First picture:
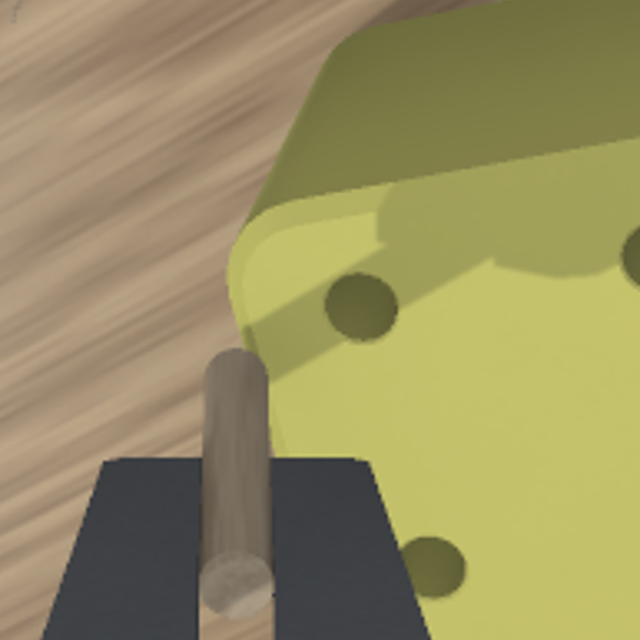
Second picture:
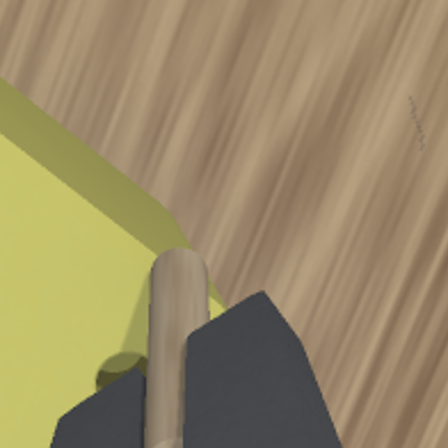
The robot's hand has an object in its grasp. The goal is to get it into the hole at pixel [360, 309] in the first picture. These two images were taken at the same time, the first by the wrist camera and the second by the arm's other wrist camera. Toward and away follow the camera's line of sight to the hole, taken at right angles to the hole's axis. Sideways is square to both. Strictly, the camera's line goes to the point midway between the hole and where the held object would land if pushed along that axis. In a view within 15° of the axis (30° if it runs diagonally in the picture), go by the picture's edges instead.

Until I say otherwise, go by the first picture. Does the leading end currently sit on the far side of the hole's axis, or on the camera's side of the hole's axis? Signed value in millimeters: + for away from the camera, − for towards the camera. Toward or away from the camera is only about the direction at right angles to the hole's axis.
+8.1

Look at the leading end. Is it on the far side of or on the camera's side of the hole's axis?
far side

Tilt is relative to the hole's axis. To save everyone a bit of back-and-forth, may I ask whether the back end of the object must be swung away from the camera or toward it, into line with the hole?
Away

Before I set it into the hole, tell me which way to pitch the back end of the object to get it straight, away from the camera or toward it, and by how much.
Away from the camera by 6°

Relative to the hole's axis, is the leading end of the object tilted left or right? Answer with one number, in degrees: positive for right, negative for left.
-10

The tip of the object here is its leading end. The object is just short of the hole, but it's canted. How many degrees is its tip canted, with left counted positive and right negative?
+10°
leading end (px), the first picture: (236, 377)
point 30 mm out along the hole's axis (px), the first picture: (287, 510)
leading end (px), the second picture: (179, 274)
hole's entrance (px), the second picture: (128, 384)
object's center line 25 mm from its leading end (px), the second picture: (179, 420)
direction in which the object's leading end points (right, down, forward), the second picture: [0.00, -0.45, 0.89]
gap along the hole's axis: 1.7 mm
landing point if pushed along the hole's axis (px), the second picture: (176, 269)
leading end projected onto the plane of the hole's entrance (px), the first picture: (240, 367)

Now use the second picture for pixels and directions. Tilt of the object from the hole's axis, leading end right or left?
right

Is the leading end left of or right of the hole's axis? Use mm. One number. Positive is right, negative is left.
+7.3
